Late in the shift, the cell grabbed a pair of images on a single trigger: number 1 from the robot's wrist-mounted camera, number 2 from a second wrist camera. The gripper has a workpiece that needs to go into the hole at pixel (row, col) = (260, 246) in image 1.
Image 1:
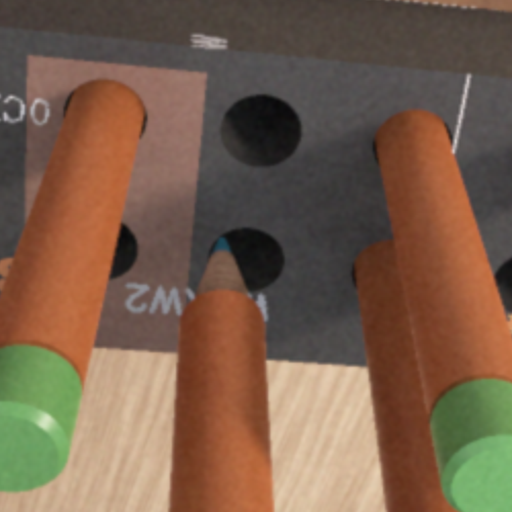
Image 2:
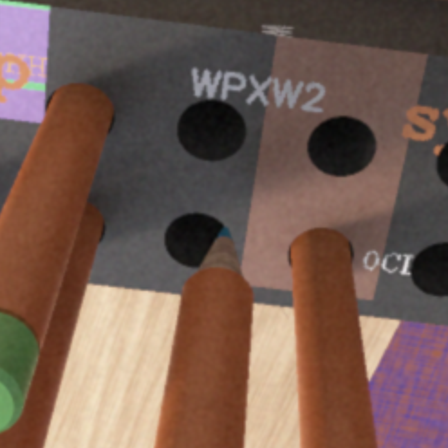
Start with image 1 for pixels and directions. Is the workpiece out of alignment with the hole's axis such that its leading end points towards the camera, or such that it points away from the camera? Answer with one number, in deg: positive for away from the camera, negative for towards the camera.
-1
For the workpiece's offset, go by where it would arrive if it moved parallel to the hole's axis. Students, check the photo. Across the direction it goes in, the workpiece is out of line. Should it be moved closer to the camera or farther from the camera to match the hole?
Farther
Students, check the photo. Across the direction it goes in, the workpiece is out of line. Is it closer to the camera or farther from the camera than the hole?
Closer
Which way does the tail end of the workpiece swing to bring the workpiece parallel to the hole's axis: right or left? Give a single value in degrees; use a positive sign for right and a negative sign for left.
-2
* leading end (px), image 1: [222, 241]
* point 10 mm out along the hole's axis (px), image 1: [245, 291]
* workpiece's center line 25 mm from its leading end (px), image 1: [221, 335]
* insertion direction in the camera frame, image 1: [-0.05, -0.45, 0.89]
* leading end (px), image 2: [226, 229]
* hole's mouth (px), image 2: [211, 130]
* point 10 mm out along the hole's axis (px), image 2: [209, 154]
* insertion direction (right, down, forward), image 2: [0.01, -0.40, 0.91]
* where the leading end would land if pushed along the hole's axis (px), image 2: [228, 189]
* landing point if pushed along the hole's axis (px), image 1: [224, 195]
